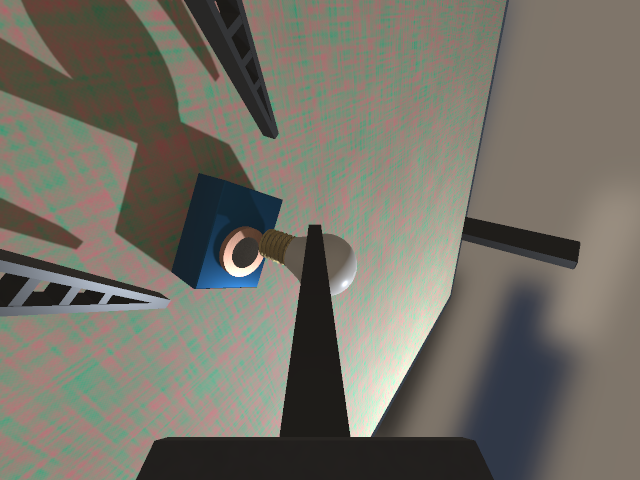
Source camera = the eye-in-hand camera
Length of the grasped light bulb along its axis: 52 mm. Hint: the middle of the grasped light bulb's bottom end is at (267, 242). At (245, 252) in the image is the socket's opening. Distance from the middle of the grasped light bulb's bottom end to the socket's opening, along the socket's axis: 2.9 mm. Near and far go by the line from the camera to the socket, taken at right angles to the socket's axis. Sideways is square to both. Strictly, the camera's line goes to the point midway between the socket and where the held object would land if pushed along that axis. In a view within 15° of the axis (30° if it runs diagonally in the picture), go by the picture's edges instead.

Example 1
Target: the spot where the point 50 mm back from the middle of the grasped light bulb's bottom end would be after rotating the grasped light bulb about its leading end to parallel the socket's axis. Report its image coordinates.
(340, 274)
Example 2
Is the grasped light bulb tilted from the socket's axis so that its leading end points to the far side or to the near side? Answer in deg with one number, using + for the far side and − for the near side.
-13
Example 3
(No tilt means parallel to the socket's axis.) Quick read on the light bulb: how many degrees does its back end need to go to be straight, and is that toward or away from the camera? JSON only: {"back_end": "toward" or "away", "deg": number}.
{"back_end": "toward", "deg": 13}
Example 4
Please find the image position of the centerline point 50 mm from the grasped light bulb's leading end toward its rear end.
(350, 274)
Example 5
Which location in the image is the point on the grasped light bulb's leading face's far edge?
(273, 246)
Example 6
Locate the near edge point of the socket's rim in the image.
(234, 247)
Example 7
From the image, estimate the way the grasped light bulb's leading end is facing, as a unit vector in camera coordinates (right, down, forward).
[-0.87, -0.30, 0.39]
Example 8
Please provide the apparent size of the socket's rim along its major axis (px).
33 px
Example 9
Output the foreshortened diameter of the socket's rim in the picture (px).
24 px
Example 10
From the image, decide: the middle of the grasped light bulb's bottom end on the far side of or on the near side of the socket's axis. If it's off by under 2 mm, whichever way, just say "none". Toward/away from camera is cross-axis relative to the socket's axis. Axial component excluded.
far side
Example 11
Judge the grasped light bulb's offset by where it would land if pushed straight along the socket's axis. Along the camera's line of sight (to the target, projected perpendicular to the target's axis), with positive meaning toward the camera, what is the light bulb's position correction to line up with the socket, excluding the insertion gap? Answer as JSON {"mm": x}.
{"mm": 8.3}
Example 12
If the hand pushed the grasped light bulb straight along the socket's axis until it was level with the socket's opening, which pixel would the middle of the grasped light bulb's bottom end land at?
(264, 241)
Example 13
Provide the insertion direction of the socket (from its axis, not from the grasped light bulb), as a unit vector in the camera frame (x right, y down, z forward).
[-0.76, -0.27, 0.59]
